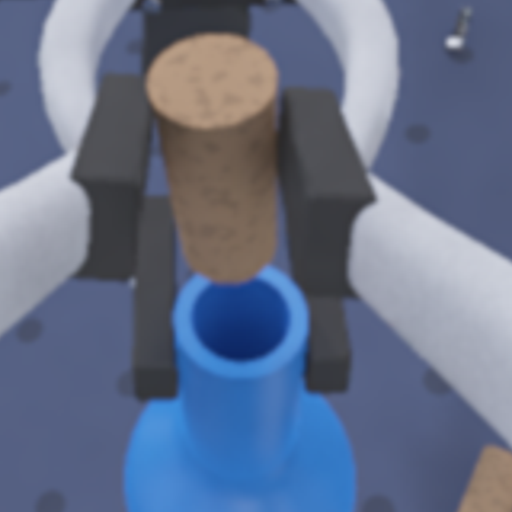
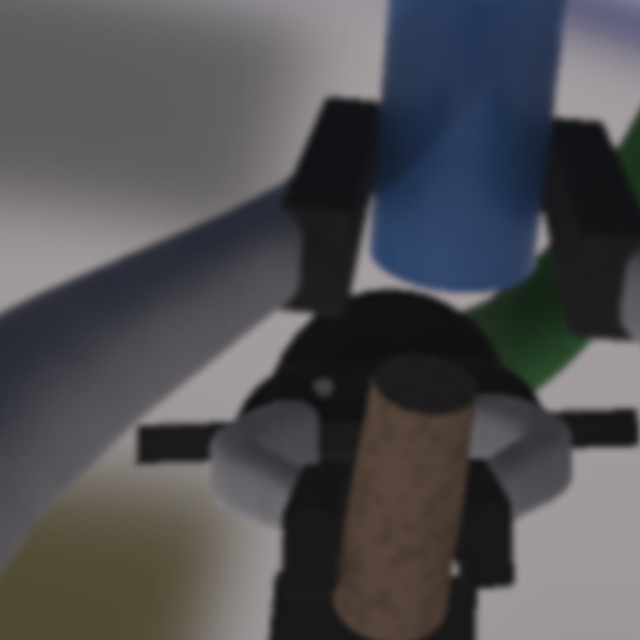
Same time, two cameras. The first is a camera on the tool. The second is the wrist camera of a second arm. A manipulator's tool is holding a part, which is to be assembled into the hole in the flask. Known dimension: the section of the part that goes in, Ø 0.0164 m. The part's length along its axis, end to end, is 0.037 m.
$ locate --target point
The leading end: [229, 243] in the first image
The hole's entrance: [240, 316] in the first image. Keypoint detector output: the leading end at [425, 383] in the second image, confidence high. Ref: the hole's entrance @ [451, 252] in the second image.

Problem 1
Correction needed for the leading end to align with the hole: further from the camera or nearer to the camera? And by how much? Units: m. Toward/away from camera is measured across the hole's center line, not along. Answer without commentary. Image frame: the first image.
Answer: 0.0007 m nearer
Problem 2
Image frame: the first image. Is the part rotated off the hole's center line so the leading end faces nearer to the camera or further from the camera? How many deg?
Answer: 0°
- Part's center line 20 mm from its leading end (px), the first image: [220, 162]
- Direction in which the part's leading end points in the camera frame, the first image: [0.09, 0.73, 0.67]
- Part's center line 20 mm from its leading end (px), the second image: [405, 501]
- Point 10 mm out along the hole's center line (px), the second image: [445, 317]
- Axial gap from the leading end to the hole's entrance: 0.0202 m
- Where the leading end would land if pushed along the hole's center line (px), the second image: [438, 253]
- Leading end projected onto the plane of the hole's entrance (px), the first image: [229, 312]
